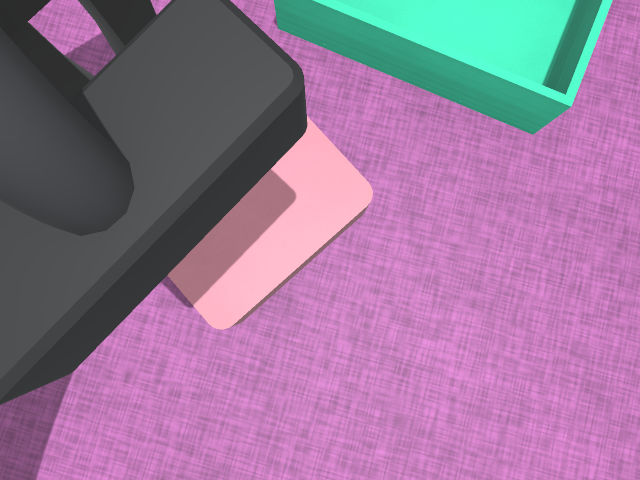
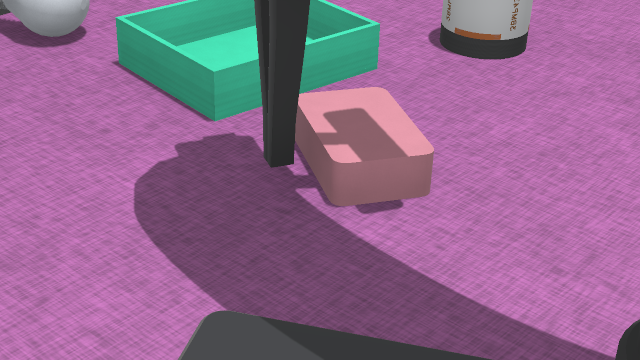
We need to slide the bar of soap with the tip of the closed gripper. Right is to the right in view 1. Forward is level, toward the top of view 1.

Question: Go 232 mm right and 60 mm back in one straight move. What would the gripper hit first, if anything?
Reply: The bar of soap
